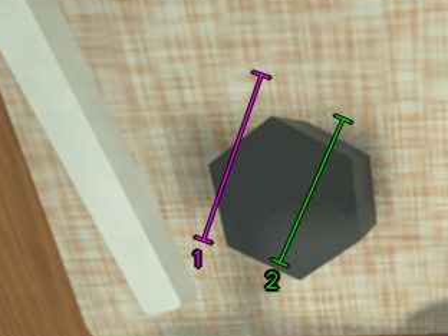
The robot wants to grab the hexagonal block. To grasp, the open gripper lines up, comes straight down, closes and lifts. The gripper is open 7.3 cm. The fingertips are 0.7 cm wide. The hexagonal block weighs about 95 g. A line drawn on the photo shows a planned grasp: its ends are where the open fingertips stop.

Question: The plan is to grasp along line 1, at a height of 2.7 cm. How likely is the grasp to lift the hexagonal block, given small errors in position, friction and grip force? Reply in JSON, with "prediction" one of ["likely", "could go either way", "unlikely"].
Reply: {"prediction": "unlikely"}
